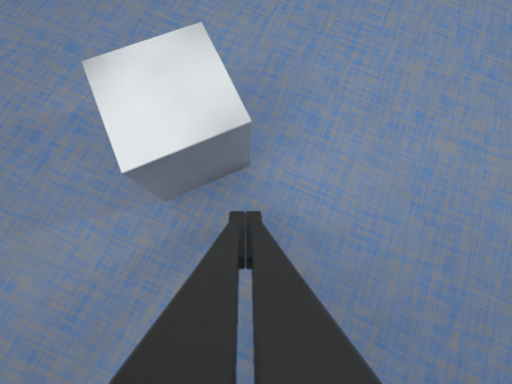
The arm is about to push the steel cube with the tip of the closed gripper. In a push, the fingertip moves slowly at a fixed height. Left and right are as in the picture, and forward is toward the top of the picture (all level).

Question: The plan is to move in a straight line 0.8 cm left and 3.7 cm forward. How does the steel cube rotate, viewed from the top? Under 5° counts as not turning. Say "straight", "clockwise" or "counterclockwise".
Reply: counterclockwise
